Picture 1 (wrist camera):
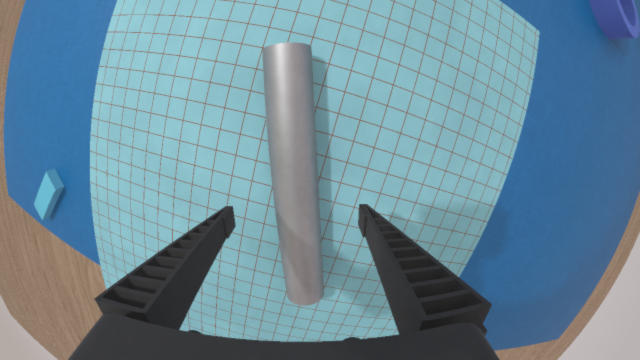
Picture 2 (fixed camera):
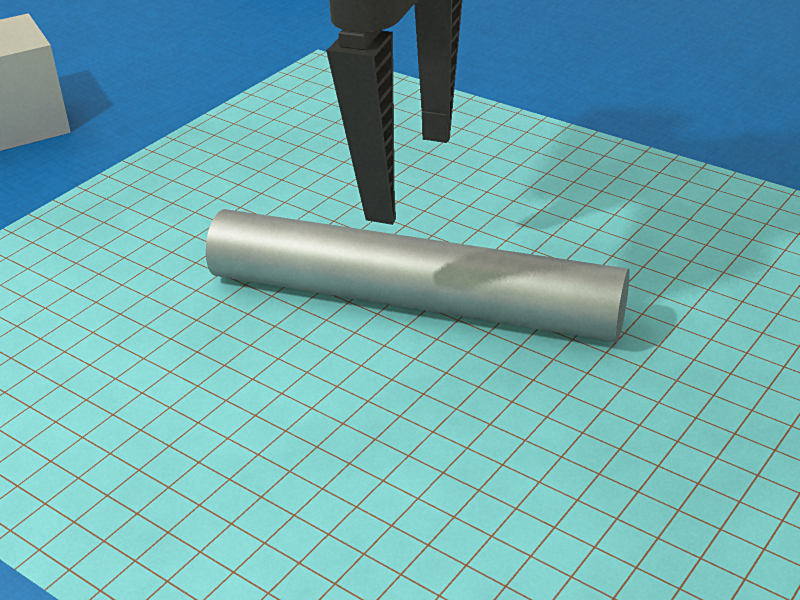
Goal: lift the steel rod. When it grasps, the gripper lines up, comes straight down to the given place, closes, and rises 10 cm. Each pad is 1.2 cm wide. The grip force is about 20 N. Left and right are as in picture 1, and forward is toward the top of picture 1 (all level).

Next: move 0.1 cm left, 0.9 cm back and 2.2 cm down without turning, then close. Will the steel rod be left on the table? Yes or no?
Yes
